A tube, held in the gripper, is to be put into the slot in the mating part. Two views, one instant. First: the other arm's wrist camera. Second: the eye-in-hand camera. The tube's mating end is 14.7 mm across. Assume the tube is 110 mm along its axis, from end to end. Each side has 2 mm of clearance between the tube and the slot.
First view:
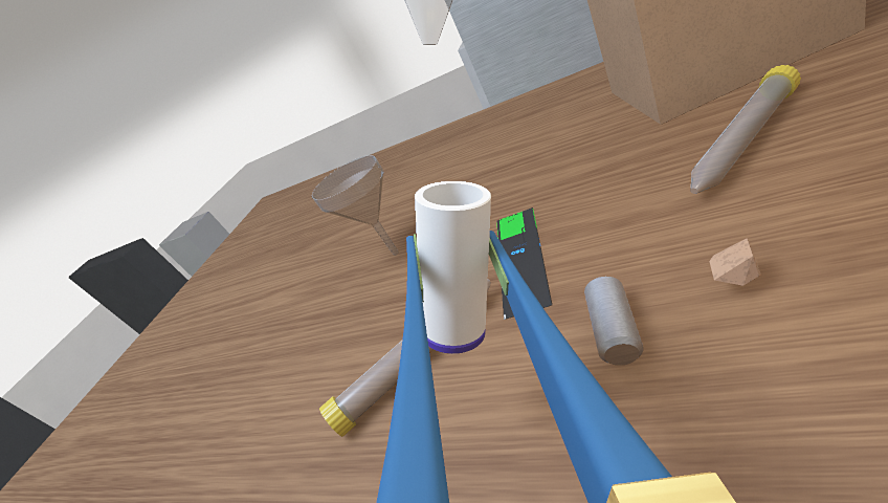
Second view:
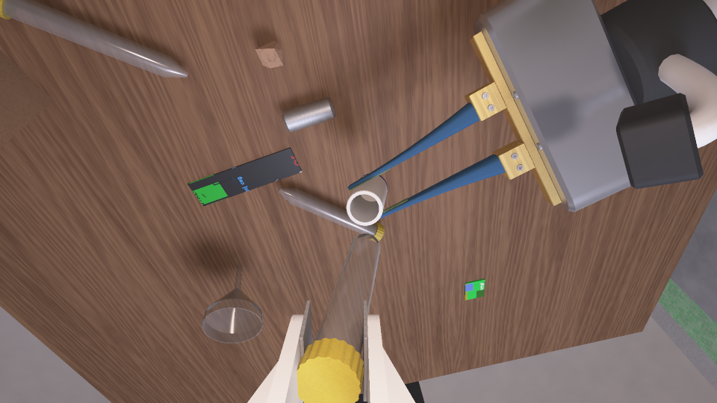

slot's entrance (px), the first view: [452, 193]
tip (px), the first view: [429, 44]
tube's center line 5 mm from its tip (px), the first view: [429, 21]
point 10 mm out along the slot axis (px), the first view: [452, 162]
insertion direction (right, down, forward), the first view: [0.01, 0.87, 0.49]
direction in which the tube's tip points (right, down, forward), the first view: [0.01, 0.87, 0.49]
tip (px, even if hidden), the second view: [368, 237]
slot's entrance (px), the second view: [364, 208]
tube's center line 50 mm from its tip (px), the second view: [356, 281]
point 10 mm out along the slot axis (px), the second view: [362, 213]
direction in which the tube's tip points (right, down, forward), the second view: [0.13, -0.27, 0.95]
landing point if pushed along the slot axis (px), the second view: [375, 214]
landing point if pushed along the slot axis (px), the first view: [433, 200]
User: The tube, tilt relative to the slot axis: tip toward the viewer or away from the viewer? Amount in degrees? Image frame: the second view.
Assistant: 0 degrees
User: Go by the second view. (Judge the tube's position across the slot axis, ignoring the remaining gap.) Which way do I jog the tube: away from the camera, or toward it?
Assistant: toward
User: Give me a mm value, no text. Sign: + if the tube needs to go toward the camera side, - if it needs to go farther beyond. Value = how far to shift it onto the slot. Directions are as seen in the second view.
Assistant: 1
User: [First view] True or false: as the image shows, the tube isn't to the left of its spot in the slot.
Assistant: False
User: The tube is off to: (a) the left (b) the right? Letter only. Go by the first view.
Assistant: a
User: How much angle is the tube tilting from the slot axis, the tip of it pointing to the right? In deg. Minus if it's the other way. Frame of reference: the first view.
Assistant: 0
